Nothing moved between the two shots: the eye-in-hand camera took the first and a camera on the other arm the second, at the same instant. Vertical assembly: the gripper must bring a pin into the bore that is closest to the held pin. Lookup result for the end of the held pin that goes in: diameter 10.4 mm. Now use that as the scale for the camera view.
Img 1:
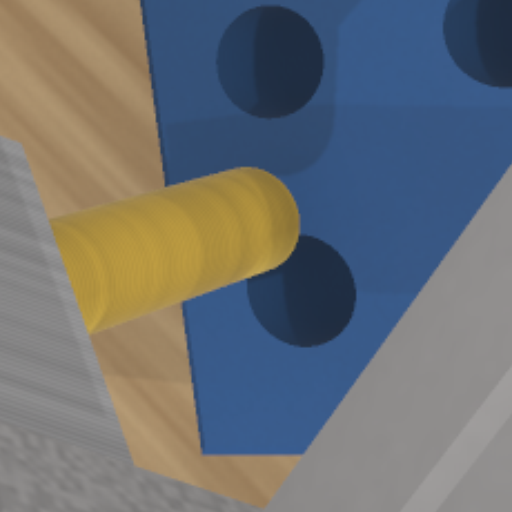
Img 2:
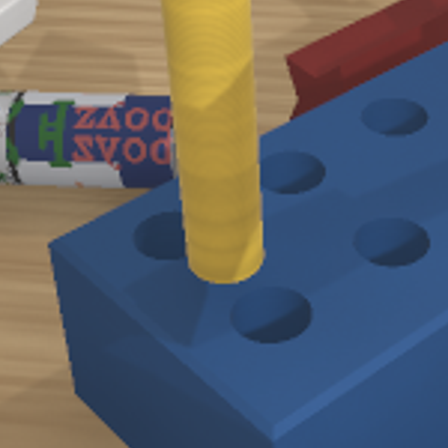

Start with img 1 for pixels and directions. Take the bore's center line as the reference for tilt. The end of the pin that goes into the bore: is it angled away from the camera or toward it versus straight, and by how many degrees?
Toward the camera, 3°
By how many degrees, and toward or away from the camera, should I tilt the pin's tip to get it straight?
3 degrees, away from the camera.
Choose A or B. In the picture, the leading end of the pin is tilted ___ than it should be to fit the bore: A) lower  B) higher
B
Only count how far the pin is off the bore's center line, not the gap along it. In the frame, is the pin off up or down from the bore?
up
